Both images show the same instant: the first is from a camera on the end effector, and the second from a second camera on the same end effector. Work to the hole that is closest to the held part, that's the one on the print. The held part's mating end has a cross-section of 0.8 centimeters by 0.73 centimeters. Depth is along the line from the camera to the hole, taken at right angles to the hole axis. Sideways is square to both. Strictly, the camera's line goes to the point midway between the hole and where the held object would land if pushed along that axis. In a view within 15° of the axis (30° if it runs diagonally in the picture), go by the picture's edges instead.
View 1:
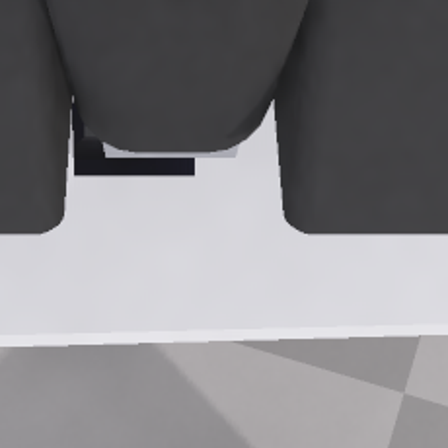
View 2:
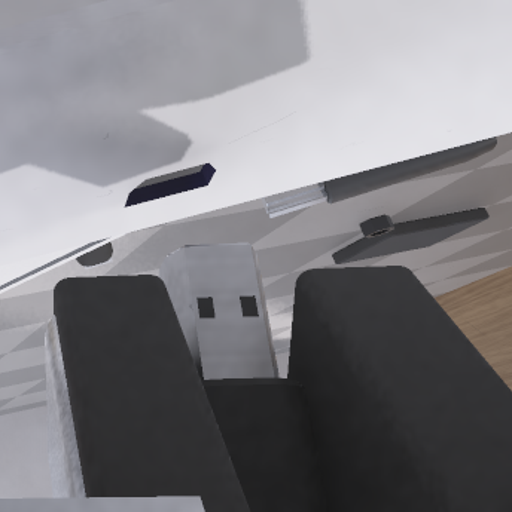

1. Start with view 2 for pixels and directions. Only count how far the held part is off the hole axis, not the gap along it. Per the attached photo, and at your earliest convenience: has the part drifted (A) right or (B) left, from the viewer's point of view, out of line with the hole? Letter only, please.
A

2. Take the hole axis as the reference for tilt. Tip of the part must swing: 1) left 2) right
1

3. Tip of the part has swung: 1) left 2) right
2

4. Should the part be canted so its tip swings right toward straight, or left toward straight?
Left

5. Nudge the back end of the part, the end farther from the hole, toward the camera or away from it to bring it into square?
Away from it

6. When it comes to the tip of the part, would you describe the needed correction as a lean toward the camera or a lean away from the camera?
Toward

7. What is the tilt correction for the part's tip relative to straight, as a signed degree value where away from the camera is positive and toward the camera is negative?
-7°
